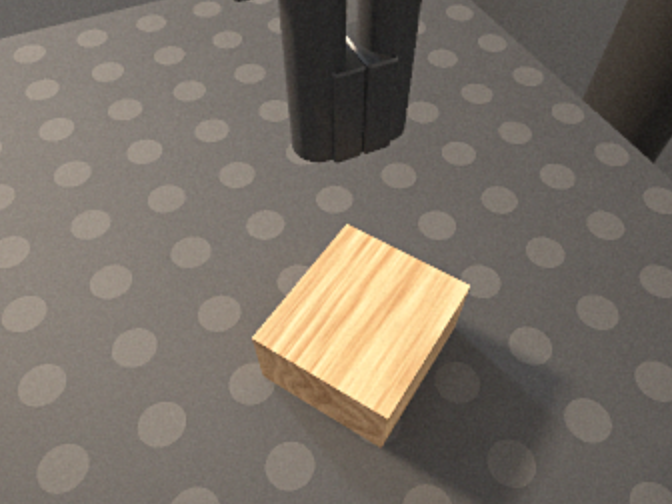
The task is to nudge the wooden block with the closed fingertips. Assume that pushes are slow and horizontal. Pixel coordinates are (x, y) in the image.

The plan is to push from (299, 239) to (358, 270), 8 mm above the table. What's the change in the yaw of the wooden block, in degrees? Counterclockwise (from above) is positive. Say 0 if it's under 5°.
-18
